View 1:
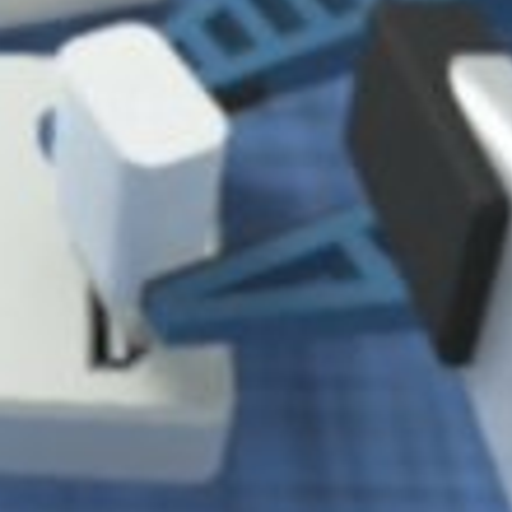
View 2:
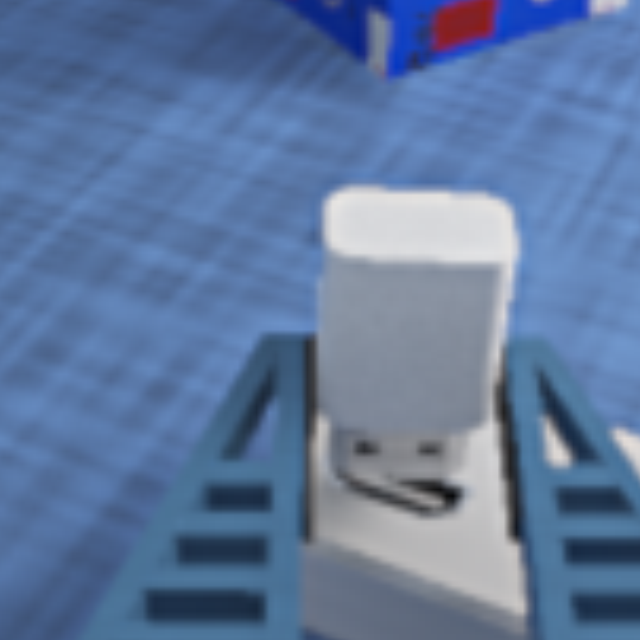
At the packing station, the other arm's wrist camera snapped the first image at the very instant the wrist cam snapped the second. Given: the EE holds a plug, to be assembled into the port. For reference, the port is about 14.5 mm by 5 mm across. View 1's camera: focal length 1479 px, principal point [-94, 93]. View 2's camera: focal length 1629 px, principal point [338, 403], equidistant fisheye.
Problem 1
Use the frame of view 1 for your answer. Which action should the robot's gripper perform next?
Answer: Roll the plug 27° clockwise, as seen from its tail end. Then slide it straight in.
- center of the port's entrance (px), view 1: [117, 308]
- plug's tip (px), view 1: [119, 293]
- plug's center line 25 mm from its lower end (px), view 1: [136, 127]
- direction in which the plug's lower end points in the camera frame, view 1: [0.04, 0.70, 0.71]
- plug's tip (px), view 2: [394, 464]
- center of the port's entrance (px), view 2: [392, 481]
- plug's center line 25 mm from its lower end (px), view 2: [416, 266]
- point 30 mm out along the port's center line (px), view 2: [410, 241]
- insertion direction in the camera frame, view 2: [-0.03, 0.74, 0.67]
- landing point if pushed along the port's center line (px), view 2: [393, 482]
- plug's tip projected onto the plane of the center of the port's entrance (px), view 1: [117, 307]
